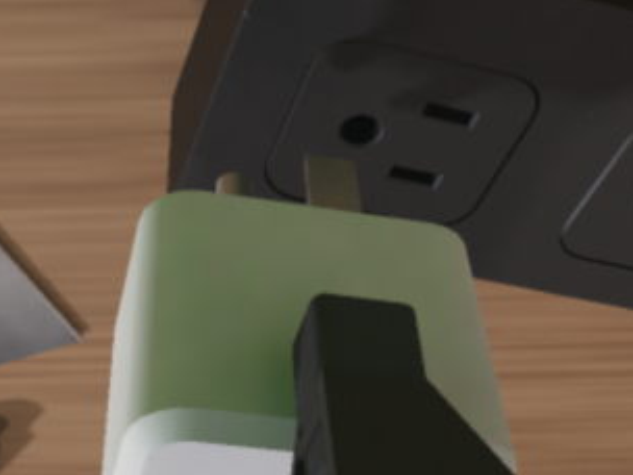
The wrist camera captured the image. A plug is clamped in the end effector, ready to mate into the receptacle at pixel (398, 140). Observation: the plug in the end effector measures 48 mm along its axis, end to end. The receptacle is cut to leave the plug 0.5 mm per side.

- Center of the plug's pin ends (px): (278, 189)
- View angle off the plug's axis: 44 degrees
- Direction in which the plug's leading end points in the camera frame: [-0.02, -0.64, 0.76]
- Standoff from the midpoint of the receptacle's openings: 14.5 mm
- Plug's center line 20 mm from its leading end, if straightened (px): (284, 310)
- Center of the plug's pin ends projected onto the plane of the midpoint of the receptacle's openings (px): (274, 116)
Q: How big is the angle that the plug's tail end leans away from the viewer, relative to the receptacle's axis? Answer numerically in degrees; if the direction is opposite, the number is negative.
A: -1
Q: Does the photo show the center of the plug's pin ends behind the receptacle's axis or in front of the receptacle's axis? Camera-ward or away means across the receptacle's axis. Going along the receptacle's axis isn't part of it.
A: In front
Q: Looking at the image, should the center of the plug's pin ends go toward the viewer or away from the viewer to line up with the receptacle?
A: Away
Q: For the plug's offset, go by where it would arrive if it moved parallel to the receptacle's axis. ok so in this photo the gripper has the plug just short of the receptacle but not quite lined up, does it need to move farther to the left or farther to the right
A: farther to the right
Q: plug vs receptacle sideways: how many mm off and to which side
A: 17.2 mm, left
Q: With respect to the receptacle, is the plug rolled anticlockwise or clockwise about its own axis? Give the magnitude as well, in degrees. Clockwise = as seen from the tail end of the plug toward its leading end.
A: Anticlockwise, 5 degrees
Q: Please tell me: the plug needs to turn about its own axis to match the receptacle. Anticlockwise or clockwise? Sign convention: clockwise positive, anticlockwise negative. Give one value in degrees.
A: 5
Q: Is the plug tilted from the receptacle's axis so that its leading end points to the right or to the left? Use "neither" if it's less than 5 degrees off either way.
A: neither
